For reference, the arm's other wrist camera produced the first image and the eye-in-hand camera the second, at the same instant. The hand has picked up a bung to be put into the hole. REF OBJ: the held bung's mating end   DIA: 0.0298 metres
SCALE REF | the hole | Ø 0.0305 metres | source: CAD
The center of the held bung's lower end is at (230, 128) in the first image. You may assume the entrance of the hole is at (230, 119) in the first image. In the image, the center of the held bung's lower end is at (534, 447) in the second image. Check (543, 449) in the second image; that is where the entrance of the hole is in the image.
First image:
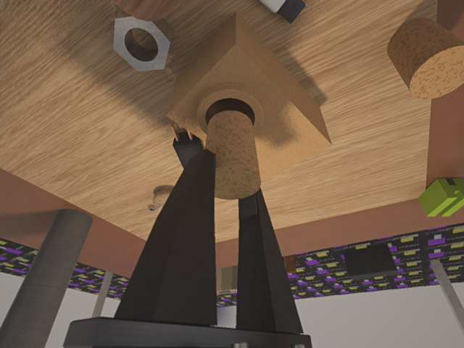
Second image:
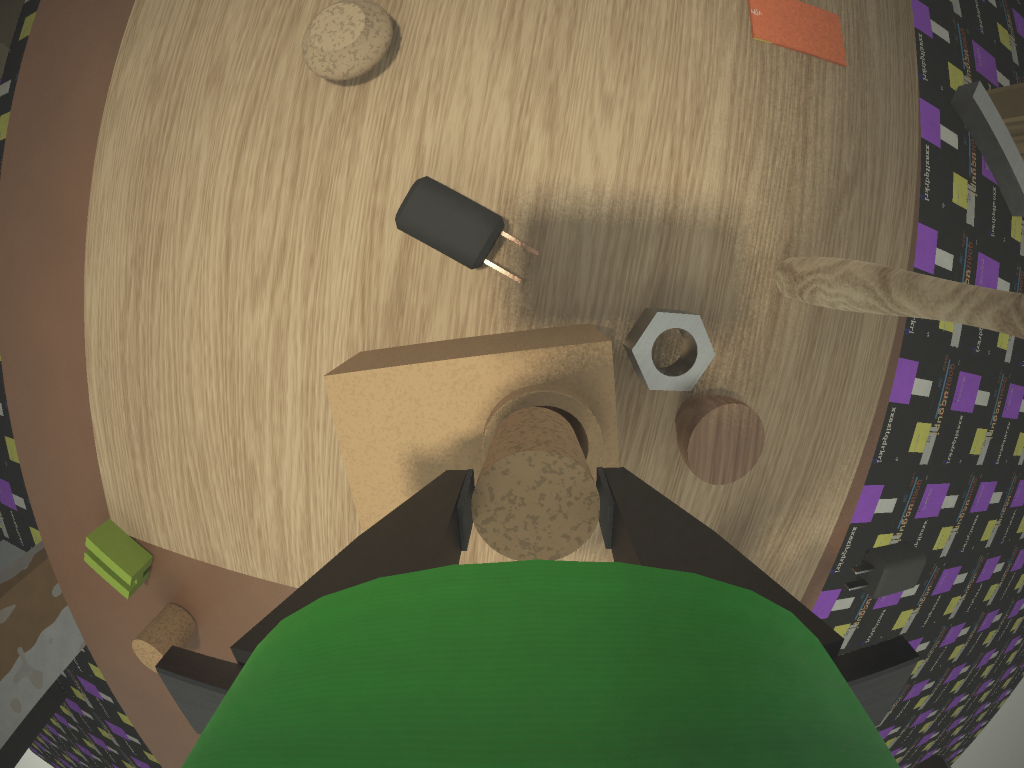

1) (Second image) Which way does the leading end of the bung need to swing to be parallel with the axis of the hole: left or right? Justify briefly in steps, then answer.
Leading end at (534, 447)
30 mm back along its center line: (535, 489)
If it were straight, that would be at (541, 490)
The difference has a component of 5.4 px left
At about 3.77 px/mm, that's 5.4 / 3.77 = 1.4 mm
Its back end leans asin(1.4 / 30) = 3° that way, so its leading end points right
Answer: Left
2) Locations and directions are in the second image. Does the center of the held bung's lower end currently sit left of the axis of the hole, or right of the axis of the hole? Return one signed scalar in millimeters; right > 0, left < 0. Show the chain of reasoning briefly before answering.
Leading end at (534, 447), hole at (543, 449)
Gap along the axis ≈ 3.6 mm
Pushed straight in, it lands at (534, 443)
Its miss has a component of 7.8 px left
Scale that way ≈ 3.02 px/mm
Offset = 7.8 / 3.02 = 2.6 mm
Answer: -2.6
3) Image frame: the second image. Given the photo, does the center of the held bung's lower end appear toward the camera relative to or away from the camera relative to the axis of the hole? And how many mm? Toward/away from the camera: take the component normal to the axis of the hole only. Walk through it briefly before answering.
The second image: leading end at (534, 447), hole at (543, 449)
The first image: leading end at (230, 128), hole at (230, 119)
Let g be the gap along the axis, d the offset away from the second image's camera, and s the offset to the right in the second image
s ≈ -2.6 mm
In the second image it looks -1.1 mm out along the axis: 0.39 g + 0.92 d + 0.02 s = -1.1
In the first image it looks 5.2 mm out along the axis: 0.63 g - 0.59 d - 0.5 s = 5.2
Solving: g = 3.7 mm, d = -2.7 mm
Answer: Toward, 2.7 mm
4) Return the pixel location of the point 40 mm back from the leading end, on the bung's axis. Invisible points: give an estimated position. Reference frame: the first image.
(230, 181)
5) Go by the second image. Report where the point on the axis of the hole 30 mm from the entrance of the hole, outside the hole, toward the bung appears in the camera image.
(551, 491)
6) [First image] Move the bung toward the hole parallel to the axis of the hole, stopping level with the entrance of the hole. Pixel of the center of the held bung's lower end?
(230, 124)
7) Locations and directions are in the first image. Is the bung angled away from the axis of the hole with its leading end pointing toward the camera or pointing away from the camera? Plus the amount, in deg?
Toward, 3 degrees
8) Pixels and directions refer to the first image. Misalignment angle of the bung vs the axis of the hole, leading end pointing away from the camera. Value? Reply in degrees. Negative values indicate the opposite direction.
-3
